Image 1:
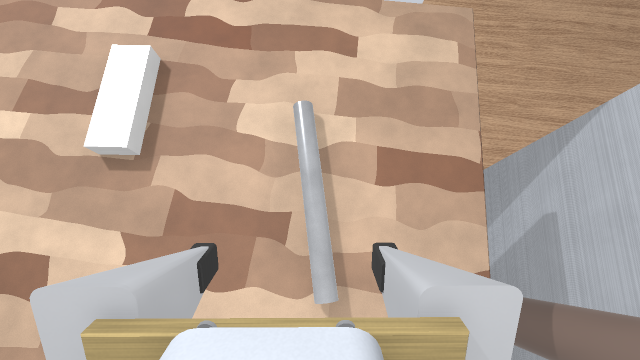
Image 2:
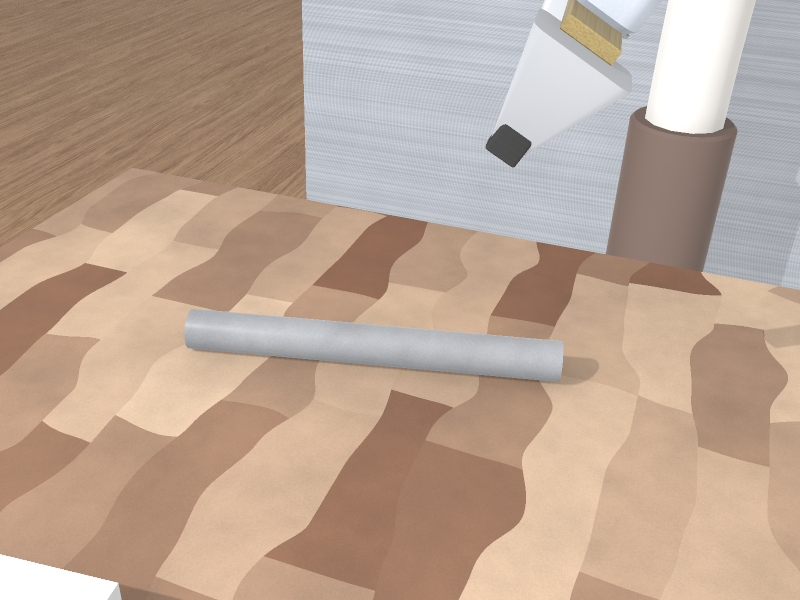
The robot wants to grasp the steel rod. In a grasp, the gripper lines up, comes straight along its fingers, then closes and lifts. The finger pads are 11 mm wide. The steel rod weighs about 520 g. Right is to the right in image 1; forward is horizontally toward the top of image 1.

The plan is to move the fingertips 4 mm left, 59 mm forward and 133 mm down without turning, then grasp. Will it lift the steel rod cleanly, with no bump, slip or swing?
Yes.

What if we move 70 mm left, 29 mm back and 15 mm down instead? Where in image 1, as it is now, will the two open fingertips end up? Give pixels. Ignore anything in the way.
(73, 321) and (221, 320)

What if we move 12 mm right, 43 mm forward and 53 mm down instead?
(268, 192) and (371, 192)

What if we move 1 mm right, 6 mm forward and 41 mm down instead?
(243, 247) and (359, 246)

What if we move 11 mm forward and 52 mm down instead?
(247, 240) and (355, 240)
